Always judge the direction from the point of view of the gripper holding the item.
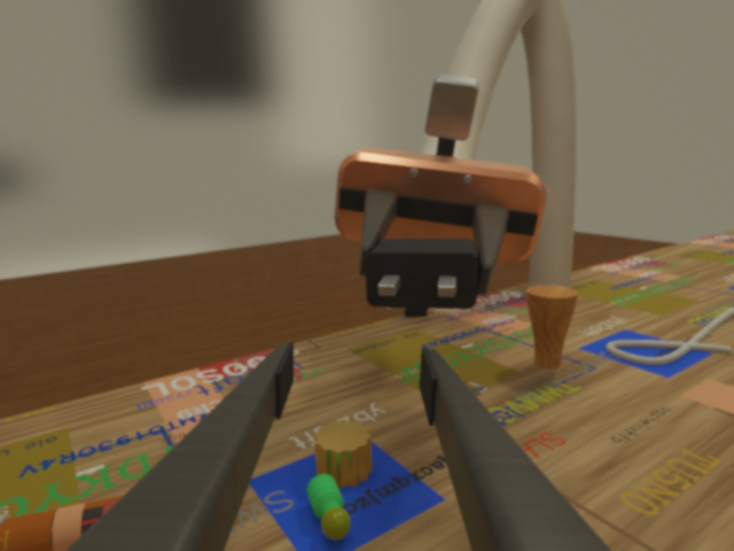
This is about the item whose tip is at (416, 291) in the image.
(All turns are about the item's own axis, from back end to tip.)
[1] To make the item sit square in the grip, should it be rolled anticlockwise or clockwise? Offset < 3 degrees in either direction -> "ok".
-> anticlockwise

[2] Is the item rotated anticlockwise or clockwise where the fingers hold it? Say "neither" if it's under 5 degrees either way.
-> clockwise
